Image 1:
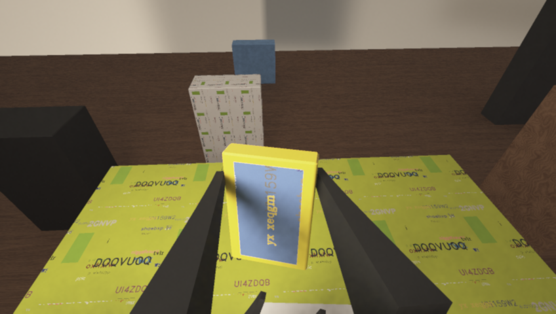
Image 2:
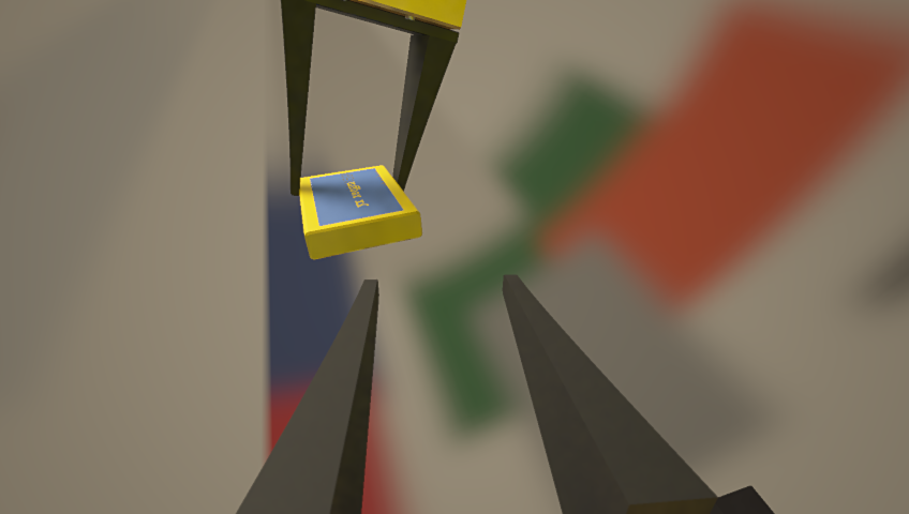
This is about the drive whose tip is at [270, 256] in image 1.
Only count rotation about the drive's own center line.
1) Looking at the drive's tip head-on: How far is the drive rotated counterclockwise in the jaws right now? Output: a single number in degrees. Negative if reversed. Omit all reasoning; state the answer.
17
